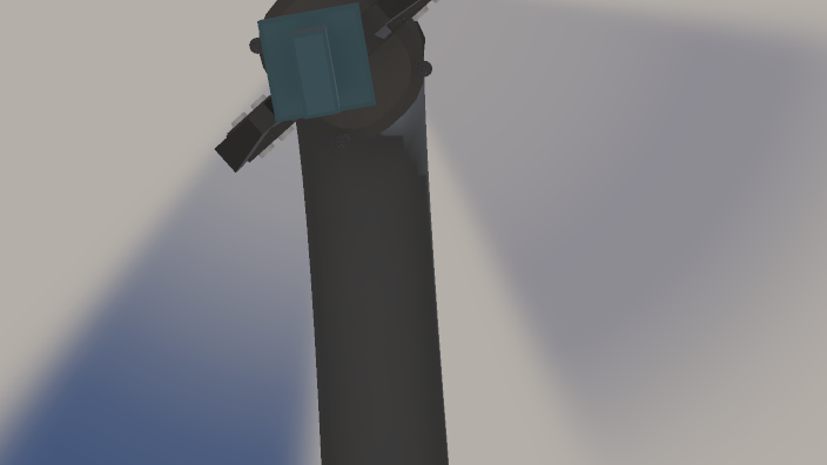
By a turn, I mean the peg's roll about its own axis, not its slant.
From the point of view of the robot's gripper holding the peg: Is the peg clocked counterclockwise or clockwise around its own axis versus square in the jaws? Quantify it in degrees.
counterclockwise, 32 deg
